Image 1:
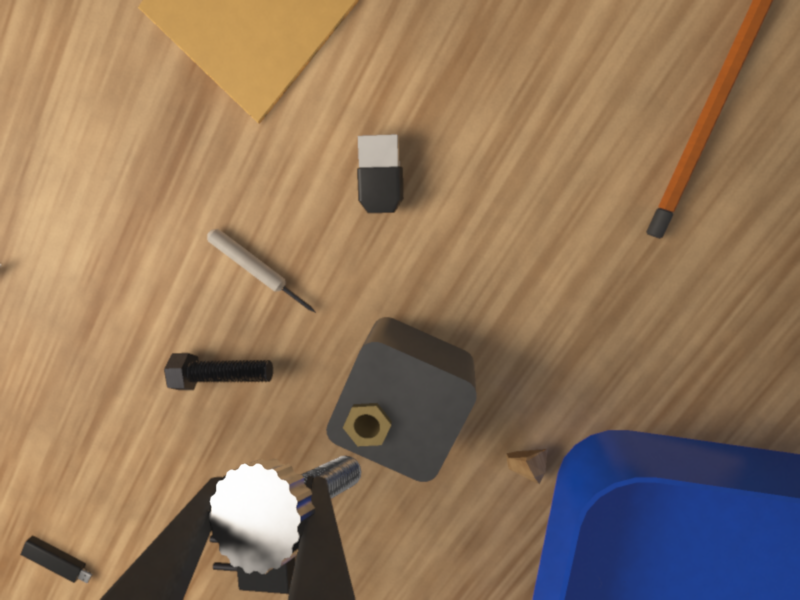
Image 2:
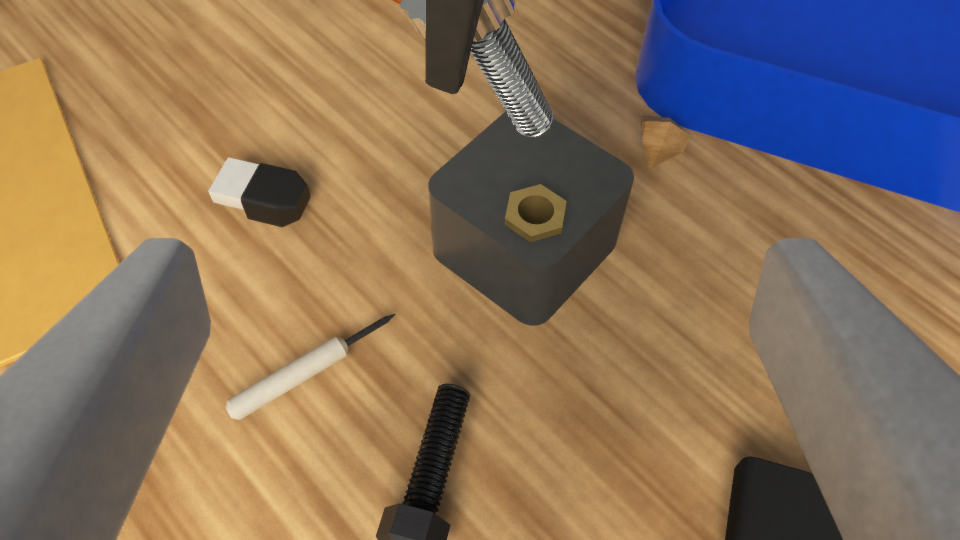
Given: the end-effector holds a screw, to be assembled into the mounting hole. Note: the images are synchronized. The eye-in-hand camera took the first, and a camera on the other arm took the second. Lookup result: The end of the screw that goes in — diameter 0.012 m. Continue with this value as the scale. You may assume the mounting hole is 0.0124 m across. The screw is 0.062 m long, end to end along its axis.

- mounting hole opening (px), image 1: (366, 426)
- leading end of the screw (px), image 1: (347, 471)
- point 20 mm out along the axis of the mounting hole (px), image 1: (359, 448)
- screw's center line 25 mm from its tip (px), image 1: (316, 486)
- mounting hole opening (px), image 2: (535, 209)
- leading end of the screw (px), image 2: (535, 121)
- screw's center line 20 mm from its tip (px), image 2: (512, 81)
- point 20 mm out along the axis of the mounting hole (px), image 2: (540, 171)
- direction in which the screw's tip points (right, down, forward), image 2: [0.37, 0.40, 0.84]
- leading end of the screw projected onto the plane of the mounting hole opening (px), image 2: (526, 207)
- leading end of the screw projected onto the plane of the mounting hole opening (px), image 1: (366, 419)
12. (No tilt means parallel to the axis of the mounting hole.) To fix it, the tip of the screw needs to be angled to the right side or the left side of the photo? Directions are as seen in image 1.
It needs to be angled to the left side.
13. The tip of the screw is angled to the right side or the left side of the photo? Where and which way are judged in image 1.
It is angled to the right side.
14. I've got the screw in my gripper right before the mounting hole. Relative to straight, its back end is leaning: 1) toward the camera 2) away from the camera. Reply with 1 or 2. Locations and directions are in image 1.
1
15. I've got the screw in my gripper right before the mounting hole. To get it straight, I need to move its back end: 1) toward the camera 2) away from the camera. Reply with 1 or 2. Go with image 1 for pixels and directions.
2
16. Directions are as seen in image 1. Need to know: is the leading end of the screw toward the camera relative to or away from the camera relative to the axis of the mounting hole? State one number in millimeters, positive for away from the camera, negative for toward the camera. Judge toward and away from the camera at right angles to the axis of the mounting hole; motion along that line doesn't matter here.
-3.1
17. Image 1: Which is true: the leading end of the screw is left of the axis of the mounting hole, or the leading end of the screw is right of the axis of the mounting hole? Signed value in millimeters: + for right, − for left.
-1.3
